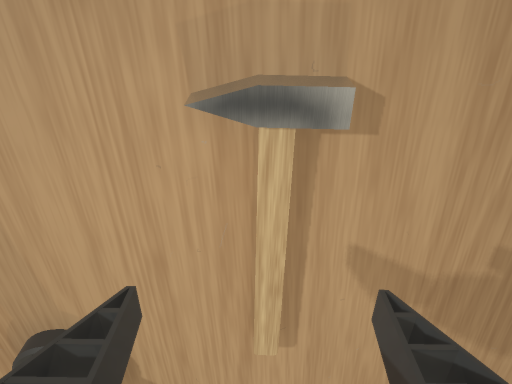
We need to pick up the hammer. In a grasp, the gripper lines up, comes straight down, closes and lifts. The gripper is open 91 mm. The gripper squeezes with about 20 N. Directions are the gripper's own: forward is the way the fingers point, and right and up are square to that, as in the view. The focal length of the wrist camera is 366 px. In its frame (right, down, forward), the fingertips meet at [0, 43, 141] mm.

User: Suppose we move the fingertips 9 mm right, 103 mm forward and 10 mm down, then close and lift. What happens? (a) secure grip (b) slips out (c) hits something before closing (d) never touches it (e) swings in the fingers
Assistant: a

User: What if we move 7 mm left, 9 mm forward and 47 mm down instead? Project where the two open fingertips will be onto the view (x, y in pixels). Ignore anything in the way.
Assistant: [146, 356] and [338, 359]

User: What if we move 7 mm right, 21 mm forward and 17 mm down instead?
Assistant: [173, 292] and [372, 295]

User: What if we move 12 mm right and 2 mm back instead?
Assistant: [168, 305] and [406, 309]

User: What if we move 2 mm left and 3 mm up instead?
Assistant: [133, 296] and [371, 299]

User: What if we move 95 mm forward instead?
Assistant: [183, 181] and [333, 183]

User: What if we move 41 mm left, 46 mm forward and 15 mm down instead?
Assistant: [90, 252] and [266, 254]

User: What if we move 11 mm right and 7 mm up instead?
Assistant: [166, 289] and [408, 293]
